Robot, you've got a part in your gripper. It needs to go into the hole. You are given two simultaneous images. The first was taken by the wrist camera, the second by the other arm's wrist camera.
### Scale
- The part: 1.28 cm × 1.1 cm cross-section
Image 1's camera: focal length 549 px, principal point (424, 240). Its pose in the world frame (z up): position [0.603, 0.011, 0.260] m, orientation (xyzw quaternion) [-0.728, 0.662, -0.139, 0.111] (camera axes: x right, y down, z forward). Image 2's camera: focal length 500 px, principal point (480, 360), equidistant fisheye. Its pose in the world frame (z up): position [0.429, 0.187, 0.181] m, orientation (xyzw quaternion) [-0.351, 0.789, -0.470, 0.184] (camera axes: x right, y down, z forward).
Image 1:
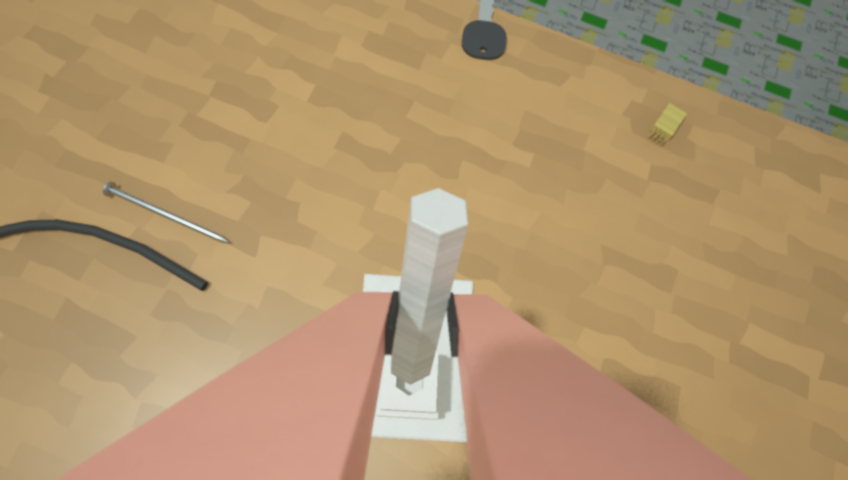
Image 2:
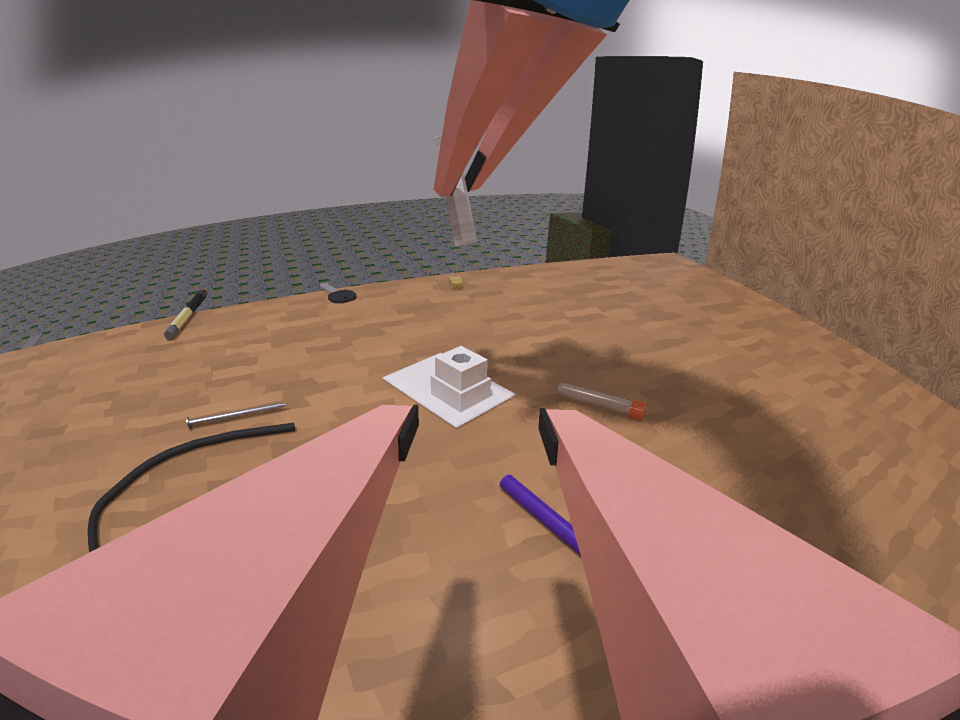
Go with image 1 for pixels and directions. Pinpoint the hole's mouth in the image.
(409, 379)

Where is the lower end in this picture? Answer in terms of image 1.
(410, 364)

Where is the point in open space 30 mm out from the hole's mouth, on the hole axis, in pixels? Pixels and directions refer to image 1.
(412, 370)

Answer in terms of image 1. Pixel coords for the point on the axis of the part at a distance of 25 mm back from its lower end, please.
(419, 314)

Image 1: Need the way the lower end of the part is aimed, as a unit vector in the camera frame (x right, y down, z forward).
[-0.11, 0.66, 0.74]

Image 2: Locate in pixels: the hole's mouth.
(461, 358)

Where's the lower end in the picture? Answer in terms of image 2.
(466, 244)

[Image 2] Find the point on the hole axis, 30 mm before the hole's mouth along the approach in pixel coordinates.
(462, 313)

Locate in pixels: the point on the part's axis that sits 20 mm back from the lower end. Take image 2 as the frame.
(459, 209)

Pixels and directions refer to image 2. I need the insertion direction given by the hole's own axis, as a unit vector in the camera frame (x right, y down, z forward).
[-0.04, 0.87, 0.49]

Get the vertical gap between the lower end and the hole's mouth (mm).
74

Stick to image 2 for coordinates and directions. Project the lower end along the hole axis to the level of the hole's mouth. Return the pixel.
(463, 361)

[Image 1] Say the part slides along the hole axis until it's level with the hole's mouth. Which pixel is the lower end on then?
(404, 388)

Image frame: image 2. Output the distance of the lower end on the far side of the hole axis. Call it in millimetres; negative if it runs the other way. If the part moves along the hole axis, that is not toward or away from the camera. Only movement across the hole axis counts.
-4

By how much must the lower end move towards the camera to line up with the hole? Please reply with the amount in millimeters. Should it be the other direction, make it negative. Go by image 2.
-4

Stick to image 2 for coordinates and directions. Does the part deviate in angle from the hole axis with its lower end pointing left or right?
Right

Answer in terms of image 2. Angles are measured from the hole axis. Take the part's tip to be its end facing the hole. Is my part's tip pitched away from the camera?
No.

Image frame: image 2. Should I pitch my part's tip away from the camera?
Yes.

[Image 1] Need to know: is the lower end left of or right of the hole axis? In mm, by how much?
2 mm left

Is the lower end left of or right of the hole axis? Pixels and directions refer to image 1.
Left

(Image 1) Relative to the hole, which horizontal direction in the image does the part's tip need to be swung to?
Right

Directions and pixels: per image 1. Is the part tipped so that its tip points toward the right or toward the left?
Its tip points toward the left.
